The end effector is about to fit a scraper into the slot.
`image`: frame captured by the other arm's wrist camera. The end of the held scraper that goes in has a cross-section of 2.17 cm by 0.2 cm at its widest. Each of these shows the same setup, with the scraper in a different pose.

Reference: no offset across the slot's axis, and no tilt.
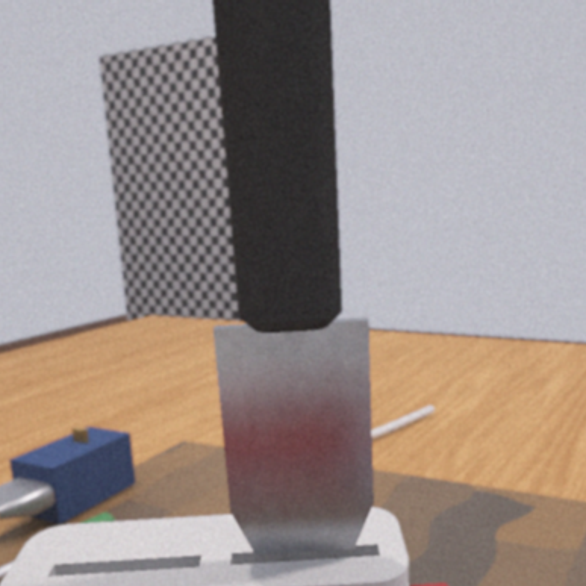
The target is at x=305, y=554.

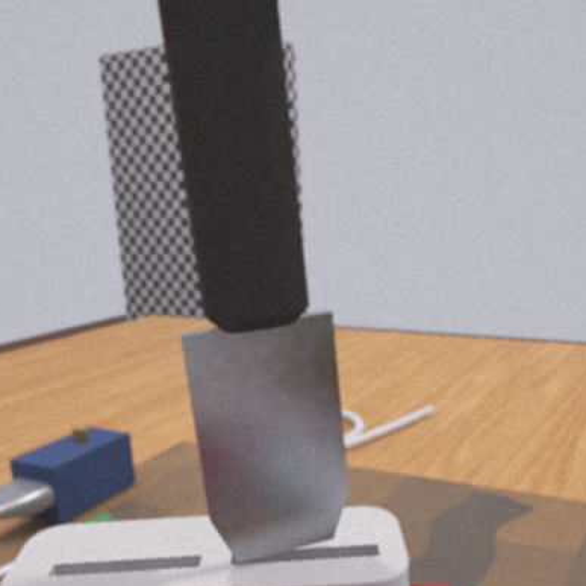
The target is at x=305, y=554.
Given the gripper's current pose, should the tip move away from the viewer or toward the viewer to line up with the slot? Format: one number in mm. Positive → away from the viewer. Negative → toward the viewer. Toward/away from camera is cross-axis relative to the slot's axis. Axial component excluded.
-0.3
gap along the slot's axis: 1.0 mm

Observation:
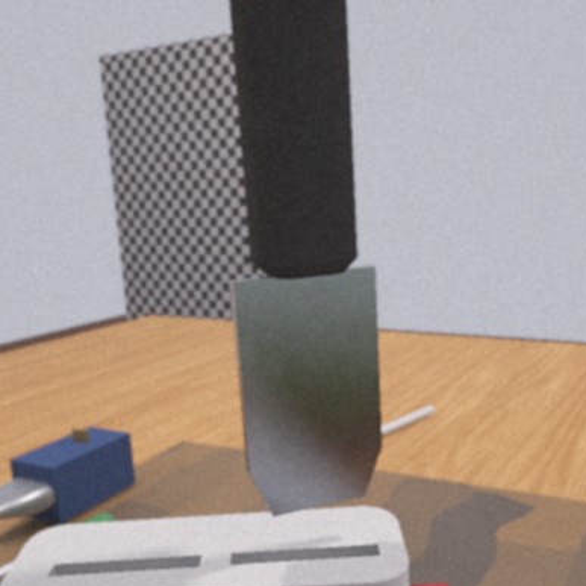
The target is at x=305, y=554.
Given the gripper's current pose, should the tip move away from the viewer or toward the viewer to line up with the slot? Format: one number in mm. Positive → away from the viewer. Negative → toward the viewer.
-2.6
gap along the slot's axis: 6.9 mm

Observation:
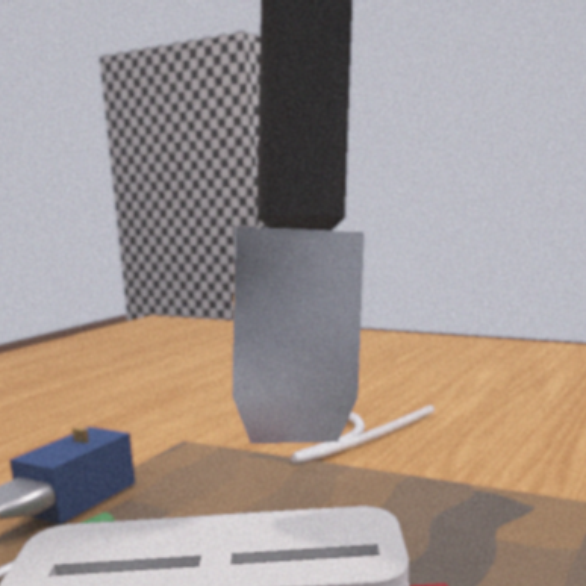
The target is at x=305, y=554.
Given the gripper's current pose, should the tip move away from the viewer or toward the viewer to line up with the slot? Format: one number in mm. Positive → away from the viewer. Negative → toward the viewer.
-17.4
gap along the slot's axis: 11.4 mm

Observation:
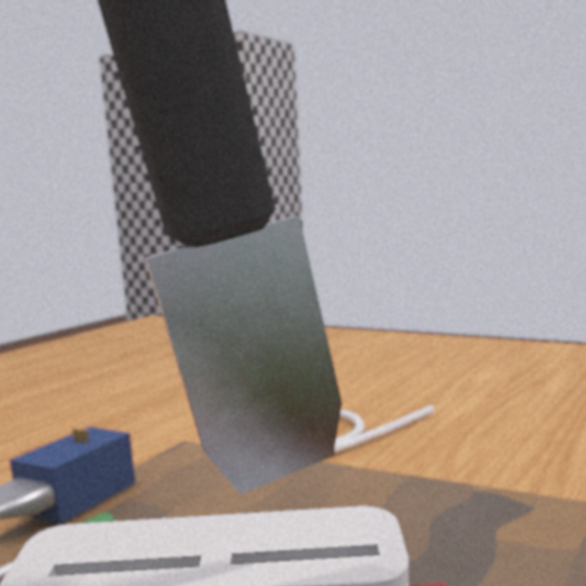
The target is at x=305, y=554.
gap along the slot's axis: 13.9 mm

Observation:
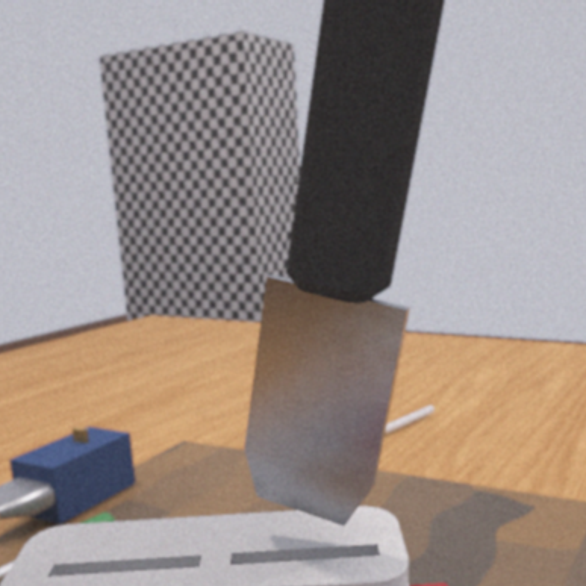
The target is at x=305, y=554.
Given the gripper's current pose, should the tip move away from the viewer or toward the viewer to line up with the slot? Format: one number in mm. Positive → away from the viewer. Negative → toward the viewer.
-5.6
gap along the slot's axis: 4.7 mm

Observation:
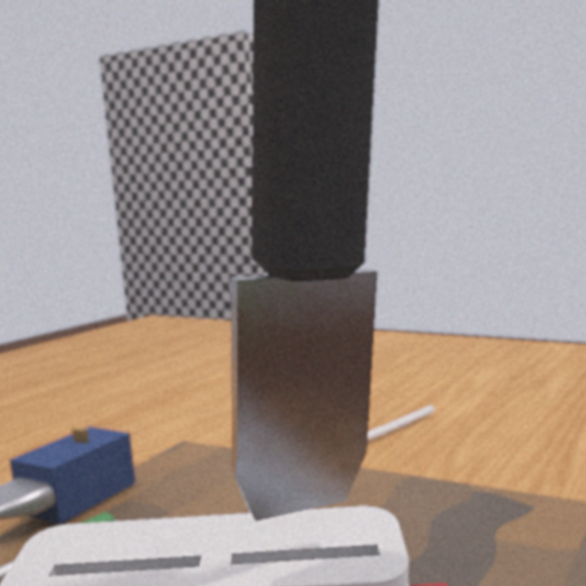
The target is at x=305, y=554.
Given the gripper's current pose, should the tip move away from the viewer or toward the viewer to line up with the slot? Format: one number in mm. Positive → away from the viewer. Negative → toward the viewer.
-0.3
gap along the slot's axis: 7.6 mm

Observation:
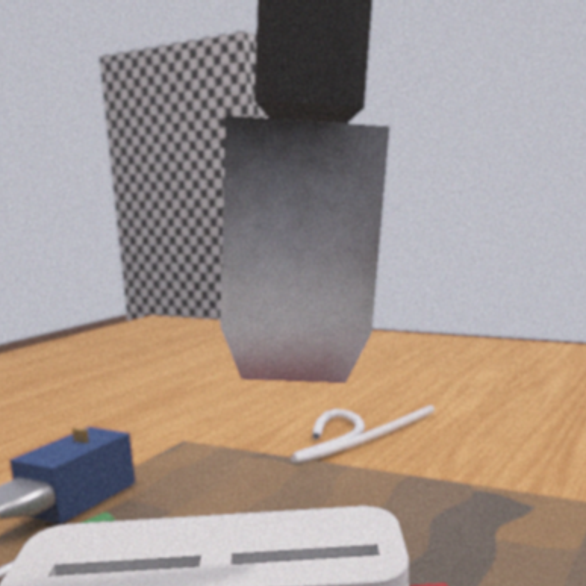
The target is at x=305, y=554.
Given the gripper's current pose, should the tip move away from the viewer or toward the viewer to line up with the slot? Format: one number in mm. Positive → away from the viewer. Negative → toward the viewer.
-2.5
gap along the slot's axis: 27.8 mm
